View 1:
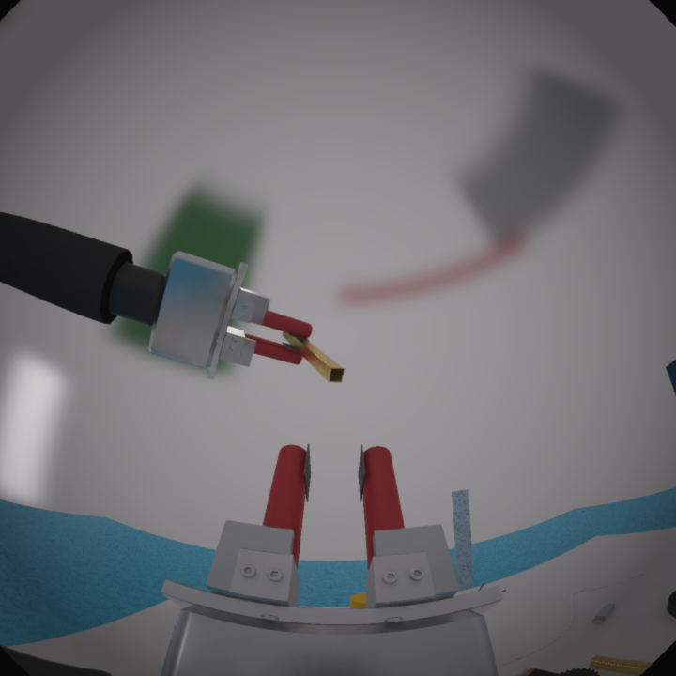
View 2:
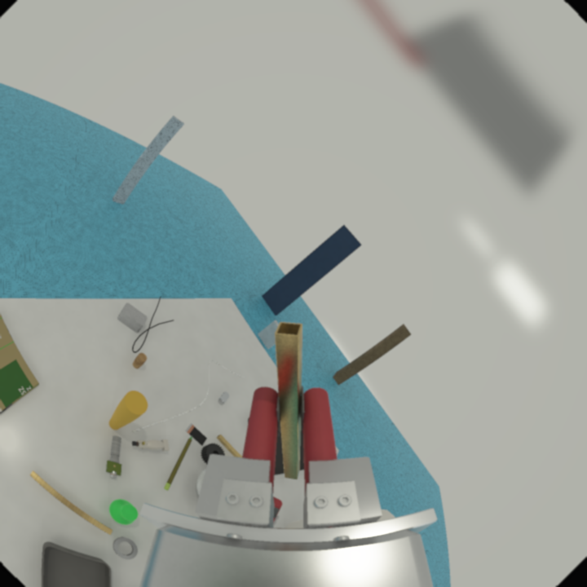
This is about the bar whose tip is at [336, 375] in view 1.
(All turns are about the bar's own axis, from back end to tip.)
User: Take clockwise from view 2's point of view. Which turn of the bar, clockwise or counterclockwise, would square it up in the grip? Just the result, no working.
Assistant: Counterclockwise

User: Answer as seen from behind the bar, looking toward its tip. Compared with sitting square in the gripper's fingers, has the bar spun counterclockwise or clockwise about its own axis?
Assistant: Clockwise

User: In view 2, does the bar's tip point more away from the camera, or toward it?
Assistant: Away

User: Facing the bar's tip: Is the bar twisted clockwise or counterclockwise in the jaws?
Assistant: Counterclockwise
